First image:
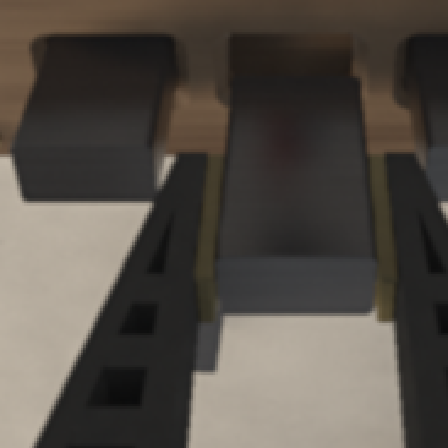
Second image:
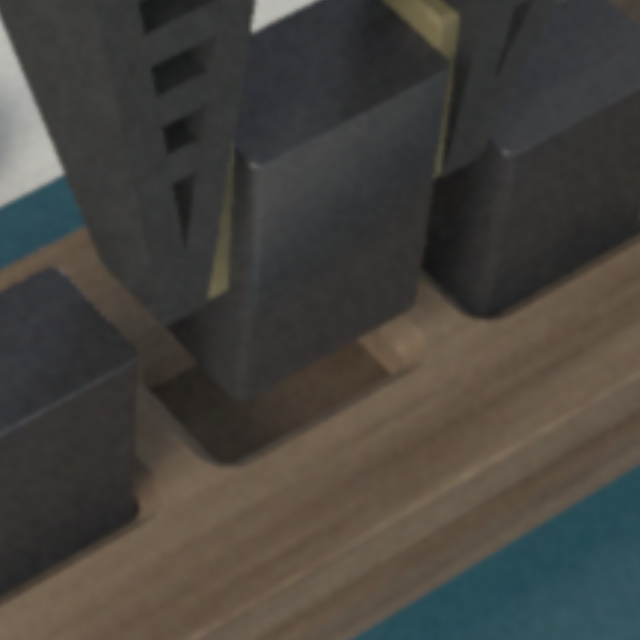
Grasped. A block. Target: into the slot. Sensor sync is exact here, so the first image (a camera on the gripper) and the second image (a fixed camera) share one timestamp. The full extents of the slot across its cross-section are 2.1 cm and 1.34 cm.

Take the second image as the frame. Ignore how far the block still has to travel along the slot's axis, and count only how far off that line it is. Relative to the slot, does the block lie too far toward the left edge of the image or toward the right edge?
It lies too far toward the right edge.
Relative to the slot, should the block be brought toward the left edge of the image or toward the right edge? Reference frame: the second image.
It should be brought toward the left edge.
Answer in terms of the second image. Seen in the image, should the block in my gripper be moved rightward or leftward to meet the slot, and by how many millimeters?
Leftward, 0.9 mm
